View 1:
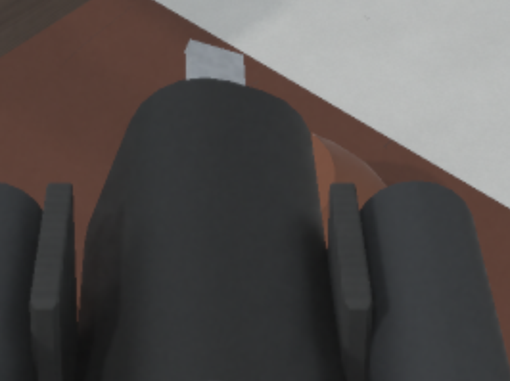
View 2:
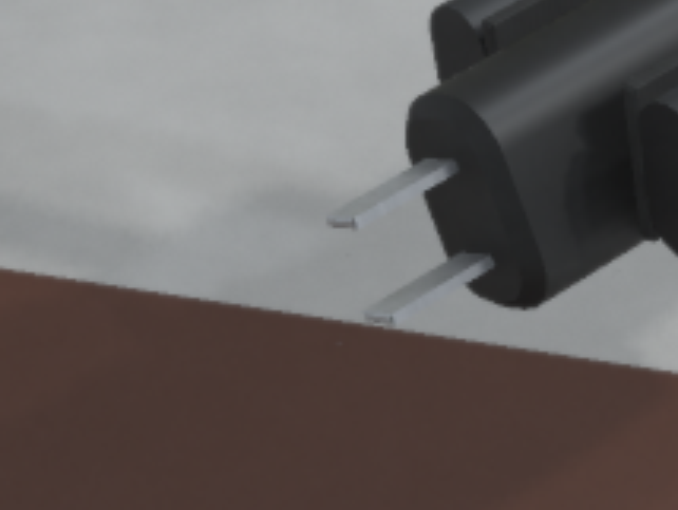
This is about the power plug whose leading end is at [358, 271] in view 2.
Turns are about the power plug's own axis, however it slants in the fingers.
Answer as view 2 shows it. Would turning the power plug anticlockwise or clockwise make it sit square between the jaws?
Clockwise

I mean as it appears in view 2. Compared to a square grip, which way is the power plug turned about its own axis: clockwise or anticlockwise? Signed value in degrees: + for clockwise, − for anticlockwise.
-19.6

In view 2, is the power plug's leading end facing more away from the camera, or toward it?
Toward

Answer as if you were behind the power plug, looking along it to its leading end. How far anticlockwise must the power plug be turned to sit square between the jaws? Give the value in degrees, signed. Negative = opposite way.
19.6

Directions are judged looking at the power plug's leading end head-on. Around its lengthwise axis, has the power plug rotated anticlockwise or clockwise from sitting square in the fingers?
Anticlockwise

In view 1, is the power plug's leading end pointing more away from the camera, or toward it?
Away
